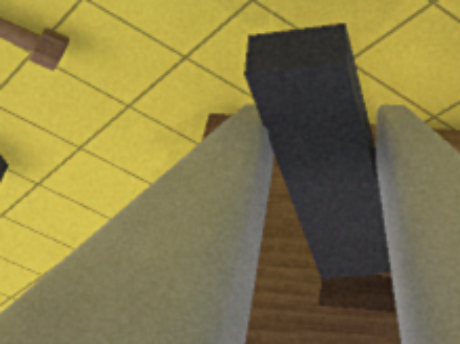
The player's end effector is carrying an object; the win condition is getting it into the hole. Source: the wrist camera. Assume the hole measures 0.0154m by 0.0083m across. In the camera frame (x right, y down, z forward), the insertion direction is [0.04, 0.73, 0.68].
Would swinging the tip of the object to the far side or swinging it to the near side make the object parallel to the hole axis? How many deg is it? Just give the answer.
2° to the far side
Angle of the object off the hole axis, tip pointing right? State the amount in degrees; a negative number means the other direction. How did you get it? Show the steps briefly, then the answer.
Tip at (359, 256)
50 mm back along its center line: (309, 93)
If it were straight, that would be at (354, 96)
The difference has a component of 45.0 px left
At about 6.4 px/mm, that's 45.0 / 6.4 = 7.0 mm
Its tail end leans asin(7.0 / 50) = 8° that way, so its tip points right
Final answer: 8
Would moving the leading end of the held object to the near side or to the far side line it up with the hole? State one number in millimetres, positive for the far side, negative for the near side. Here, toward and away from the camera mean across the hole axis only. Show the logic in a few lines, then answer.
Tip at (359, 256), hole at (358, 289)
Gap along the axis ≈ 7.2 mm
Pushed straight in, it lands at (359, 274)
Its miss has a component of 14.7 px to the far side
Scale that way ≈ 4.71 px/mm
Offset = 14.7 / 4.71 = 3.1 mm
Final answer: -3.1
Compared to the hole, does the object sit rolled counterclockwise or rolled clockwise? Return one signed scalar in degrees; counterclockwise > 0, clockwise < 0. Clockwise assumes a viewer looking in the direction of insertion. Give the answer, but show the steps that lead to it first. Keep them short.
Across its tip, its midline runs from (321, 260) to (397, 253)
Matched to the hole, that would run from (321, 256) to (397, 257)
So it's rolled about 7° counterclockwise
Final answer: 7
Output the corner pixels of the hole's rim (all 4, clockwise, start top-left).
(322, 266), (398, 273), (395, 312), (317, 305)
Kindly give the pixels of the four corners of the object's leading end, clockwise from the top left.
(321, 241), (396, 234), (398, 272), (321, 279)
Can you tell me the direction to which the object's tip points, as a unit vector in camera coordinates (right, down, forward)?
[0.18, 0.74, 0.65]
